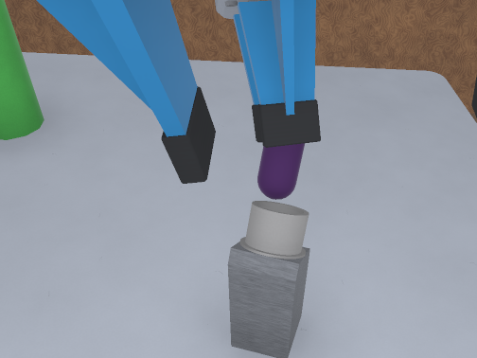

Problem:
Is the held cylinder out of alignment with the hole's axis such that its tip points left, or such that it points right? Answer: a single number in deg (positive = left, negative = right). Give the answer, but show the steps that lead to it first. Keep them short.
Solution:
Tip at [273, 198]
20 mm back along its center line: [282, 152]
If it were straight, that would be at [282, 151]
The difference has a component of 0.7 px right
At about 2.43 px/mm, that's 0.7 / 2.43 = 0.3 mm
Its rear end leans asin(0.3 / 20) = 1° that way, so its tip points left
So: 1

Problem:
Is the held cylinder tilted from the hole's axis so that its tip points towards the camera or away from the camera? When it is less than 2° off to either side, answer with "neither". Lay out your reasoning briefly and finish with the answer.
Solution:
If it were straight, the held cylinder would be seen about 81° from end-on
It's seen about 76° from end-on
Its rear end leans 81 - 76 = 5° towards the camera, so its tip points away from the camera
So: away
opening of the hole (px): [280, 207]
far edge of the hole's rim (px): [281, 203]
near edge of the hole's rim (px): [280, 212]
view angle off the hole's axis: 80°
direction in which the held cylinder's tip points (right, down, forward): [-0.23, 0.93, 0.30]
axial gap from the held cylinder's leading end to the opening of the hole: 2.6 mm
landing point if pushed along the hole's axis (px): [272, 204]
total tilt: 5°
